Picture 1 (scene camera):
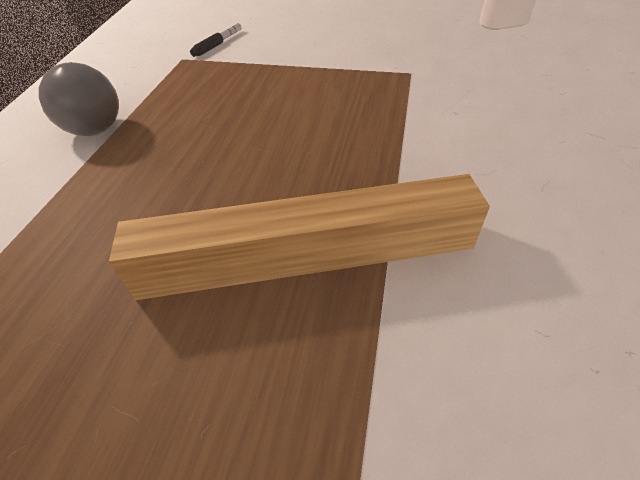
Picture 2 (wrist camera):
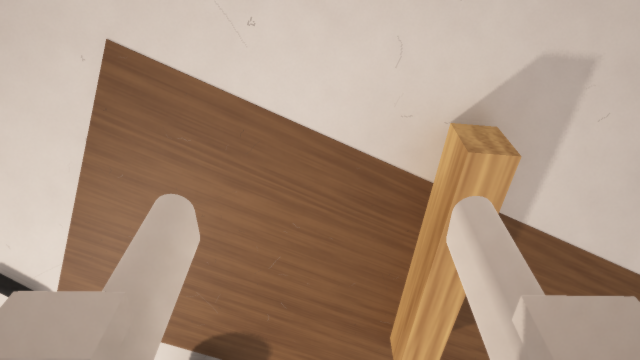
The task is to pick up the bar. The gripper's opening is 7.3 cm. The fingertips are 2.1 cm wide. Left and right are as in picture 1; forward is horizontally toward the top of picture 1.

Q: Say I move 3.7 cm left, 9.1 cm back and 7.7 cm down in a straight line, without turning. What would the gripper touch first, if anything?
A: Nothing
